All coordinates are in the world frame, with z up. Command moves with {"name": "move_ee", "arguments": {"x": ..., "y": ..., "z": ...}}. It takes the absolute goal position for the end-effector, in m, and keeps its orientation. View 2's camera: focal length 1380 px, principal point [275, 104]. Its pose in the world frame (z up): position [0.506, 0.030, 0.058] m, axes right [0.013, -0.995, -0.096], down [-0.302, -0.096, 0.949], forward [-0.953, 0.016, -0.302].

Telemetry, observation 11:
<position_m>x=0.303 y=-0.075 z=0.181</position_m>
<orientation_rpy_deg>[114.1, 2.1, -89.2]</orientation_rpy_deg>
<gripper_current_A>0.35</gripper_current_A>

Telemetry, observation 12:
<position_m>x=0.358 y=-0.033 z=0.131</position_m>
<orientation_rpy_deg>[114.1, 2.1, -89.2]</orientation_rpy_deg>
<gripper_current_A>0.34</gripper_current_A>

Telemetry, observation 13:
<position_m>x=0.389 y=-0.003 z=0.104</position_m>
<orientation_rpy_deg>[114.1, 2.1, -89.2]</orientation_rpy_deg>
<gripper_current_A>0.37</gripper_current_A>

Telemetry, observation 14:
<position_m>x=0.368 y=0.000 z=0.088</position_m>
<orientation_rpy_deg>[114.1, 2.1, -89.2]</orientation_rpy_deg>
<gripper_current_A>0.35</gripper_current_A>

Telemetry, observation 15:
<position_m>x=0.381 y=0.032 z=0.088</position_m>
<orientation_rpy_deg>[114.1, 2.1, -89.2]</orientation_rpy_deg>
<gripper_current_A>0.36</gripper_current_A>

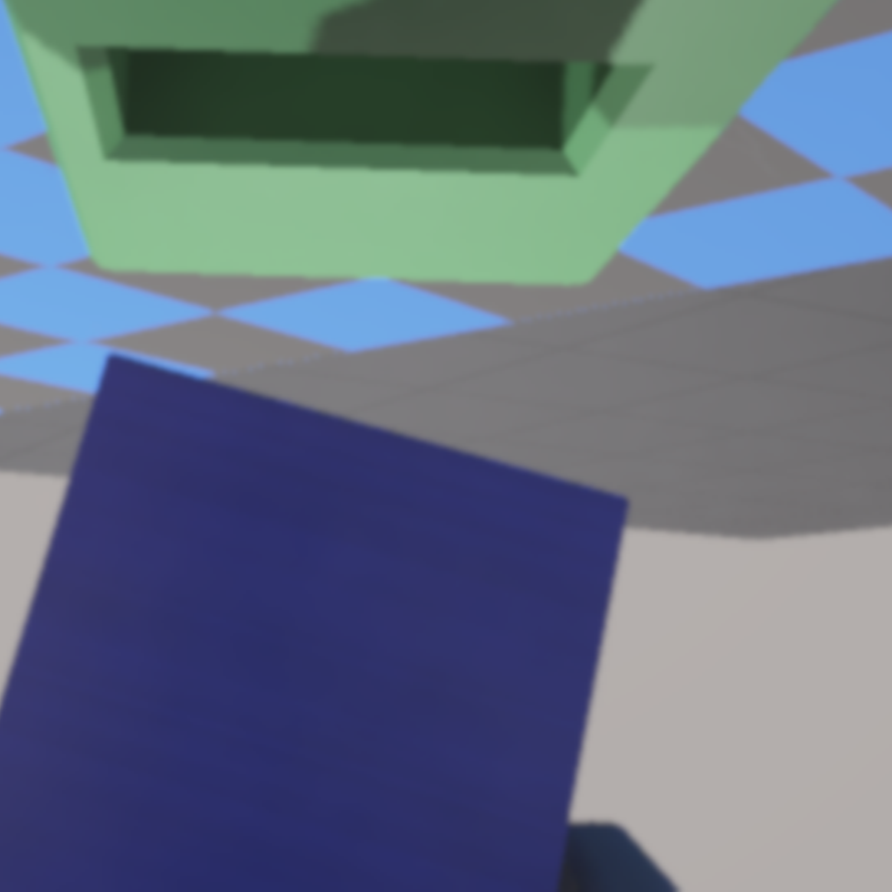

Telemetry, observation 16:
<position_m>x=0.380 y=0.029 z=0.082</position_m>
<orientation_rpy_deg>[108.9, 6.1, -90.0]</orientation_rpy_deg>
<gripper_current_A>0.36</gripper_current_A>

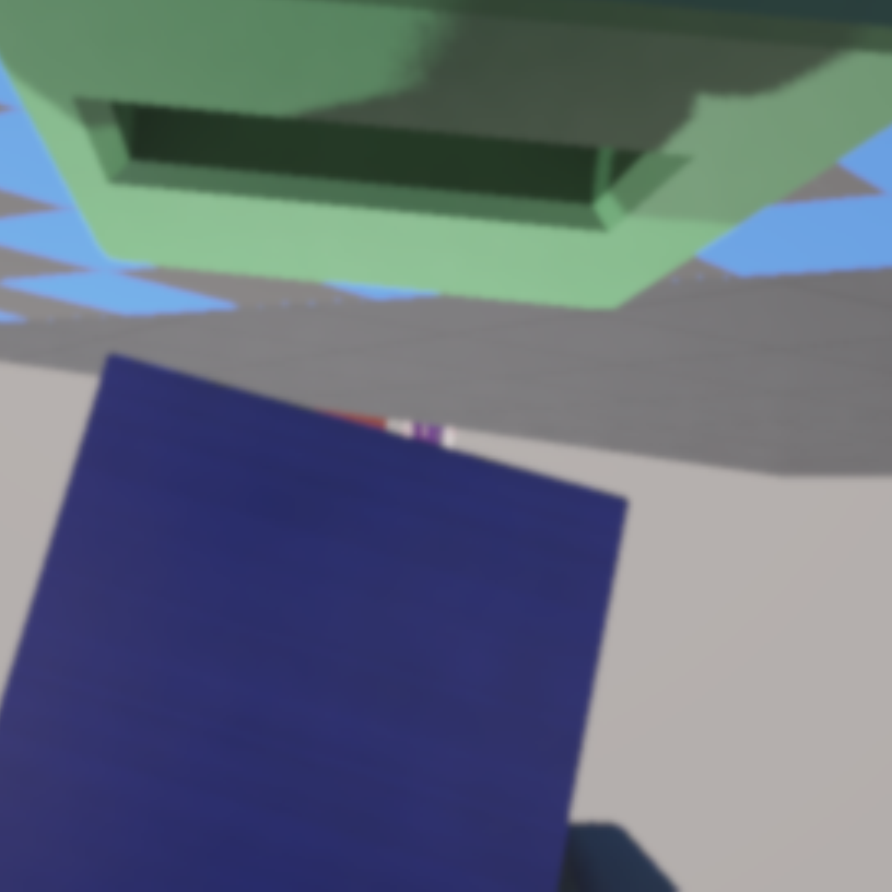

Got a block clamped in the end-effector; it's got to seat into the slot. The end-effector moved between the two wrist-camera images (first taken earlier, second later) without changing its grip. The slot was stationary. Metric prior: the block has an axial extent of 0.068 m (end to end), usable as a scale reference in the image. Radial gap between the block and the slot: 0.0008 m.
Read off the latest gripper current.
0.36 A

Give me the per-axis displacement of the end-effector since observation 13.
x=-0.009 y=0.032 z=-0.022

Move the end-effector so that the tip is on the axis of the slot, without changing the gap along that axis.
{"name": "move_ee", "arguments": {"x": 0.387, "y": 0.030, "z": 0.082}}
